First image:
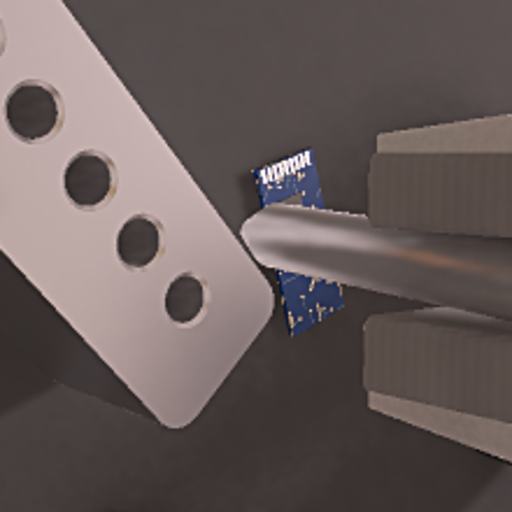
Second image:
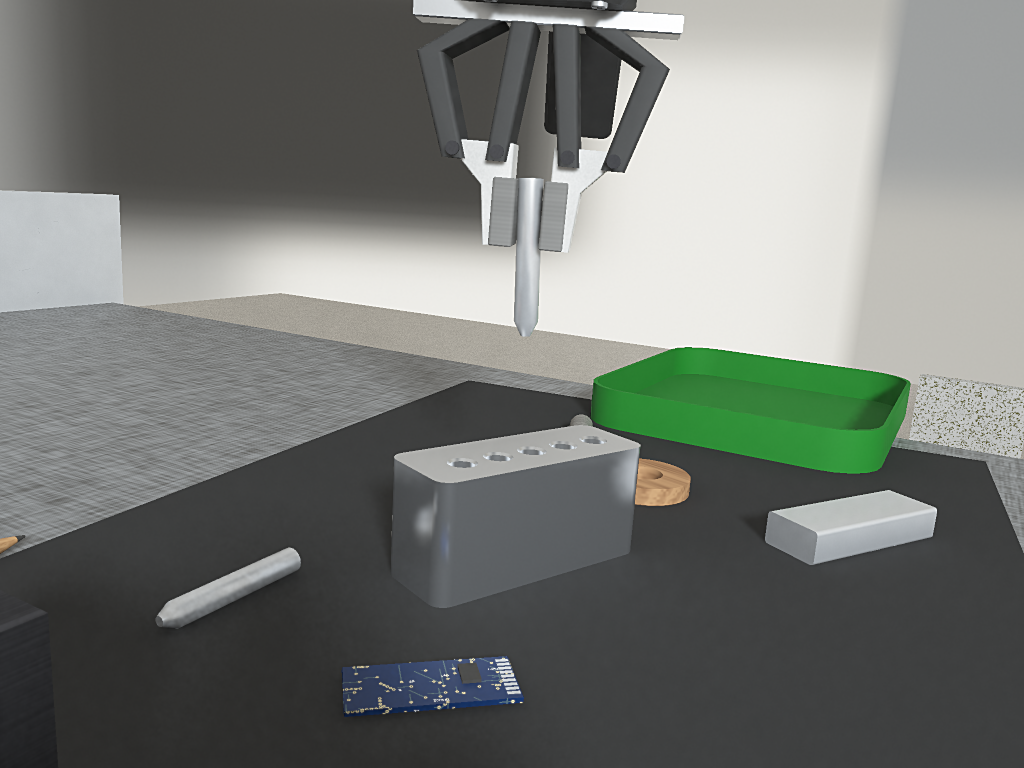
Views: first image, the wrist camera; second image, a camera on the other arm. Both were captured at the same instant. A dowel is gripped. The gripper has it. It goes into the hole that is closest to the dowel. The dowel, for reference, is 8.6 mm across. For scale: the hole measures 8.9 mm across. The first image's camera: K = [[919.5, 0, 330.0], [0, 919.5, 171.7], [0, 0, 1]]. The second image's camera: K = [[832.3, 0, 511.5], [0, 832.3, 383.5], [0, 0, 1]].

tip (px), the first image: [251, 230]
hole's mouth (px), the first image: [91, 180]
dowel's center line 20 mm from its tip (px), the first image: [353, 249]
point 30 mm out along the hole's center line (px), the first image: [198, 189]
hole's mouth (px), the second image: [531, 450]
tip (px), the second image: [525, 335]
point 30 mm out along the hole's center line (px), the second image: [537, 370]
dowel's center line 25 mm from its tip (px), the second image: [527, 264]
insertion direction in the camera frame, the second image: [-0.06, 0.97, 0.22]
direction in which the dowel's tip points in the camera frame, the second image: [-0.03, 0.98, 0.19]
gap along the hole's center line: 42.0 mm
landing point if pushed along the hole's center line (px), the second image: [517, 449]
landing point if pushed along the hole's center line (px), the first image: [91, 210]
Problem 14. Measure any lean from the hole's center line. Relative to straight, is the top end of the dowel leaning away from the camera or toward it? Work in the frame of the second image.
It leans 2 degrees away from the camera.
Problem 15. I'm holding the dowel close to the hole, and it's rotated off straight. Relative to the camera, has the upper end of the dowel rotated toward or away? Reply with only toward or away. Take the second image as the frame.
away
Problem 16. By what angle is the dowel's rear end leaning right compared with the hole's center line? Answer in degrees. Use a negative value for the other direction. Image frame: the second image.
-2
